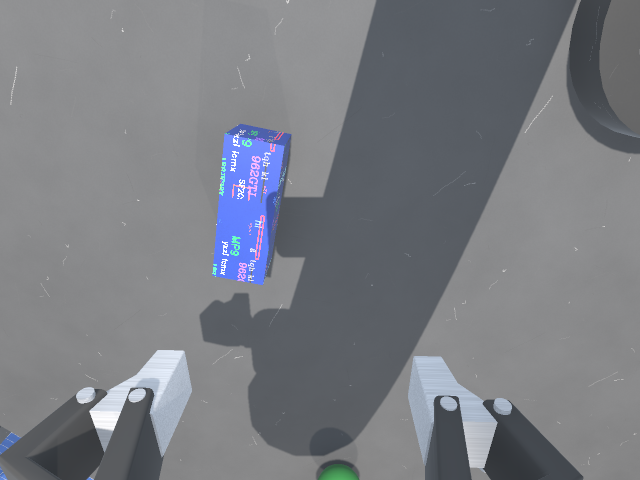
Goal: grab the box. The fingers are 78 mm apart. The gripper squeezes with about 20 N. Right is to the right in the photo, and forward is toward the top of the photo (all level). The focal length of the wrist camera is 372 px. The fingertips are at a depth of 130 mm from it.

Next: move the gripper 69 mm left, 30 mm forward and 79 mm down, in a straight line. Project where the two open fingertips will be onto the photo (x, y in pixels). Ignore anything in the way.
(101, 211) and (251, 213)

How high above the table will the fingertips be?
41 mm

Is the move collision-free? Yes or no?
Yes
